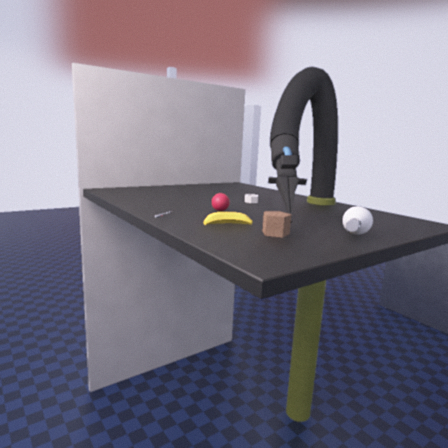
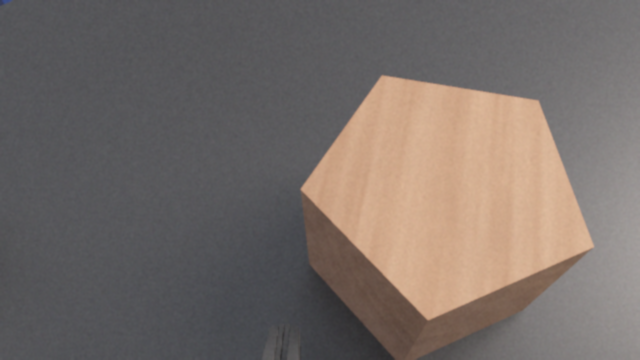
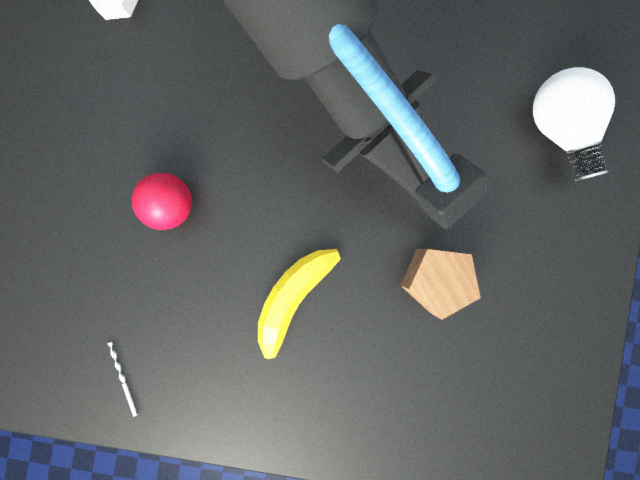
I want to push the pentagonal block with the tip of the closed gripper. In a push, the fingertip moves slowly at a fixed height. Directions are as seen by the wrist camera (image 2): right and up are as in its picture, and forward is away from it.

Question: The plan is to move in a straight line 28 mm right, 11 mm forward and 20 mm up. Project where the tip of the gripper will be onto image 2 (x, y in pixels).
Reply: [407, 237]

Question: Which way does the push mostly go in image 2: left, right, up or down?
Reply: right

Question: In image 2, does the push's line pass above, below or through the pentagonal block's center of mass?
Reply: Through it

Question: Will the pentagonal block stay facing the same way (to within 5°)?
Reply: Yes

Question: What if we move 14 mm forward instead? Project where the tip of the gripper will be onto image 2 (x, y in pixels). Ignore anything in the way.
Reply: [289, 318]
